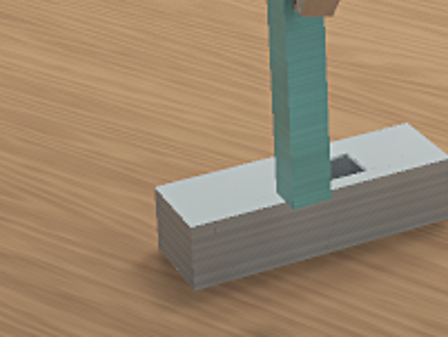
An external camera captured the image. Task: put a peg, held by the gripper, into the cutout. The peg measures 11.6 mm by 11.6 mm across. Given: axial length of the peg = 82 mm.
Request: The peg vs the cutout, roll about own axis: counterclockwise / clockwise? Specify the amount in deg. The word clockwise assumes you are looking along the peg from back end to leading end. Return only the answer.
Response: Counterclockwise, 1.4°

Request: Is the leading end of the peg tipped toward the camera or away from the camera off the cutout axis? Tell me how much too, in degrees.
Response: Away, 2.5°

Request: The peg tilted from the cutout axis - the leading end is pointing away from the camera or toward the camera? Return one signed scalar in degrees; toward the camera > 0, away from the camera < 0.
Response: -2.5

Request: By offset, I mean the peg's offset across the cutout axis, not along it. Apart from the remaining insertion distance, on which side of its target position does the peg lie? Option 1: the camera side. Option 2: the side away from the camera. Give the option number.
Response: 1

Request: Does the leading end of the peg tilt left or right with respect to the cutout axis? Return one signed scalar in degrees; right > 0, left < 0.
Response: -0.2

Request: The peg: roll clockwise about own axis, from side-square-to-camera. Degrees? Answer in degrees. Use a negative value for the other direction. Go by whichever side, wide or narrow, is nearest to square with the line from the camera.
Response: -24.1
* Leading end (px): (304, 195)
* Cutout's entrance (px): (336, 167)
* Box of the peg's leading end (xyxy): [276, 181, 331, 209]
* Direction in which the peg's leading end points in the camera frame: [0.00, 0.95, 0.31]
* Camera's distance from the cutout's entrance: 62.2 cm
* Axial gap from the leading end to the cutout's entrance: 1.15 cm
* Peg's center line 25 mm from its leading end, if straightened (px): (300, 113)
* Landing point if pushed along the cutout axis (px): (305, 232)
